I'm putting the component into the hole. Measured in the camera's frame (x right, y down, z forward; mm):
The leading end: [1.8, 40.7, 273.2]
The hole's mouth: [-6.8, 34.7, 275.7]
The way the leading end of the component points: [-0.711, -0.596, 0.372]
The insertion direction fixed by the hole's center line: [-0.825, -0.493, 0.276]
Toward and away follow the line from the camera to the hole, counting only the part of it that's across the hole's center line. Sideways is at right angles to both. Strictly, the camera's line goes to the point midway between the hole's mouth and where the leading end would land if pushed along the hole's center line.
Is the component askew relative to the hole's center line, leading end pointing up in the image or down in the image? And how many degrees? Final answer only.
9.1° up
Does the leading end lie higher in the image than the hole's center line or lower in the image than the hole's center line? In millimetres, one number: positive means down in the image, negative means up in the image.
0.7
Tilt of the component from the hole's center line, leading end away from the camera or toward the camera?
Away
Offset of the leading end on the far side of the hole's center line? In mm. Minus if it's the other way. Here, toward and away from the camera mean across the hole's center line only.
0.6
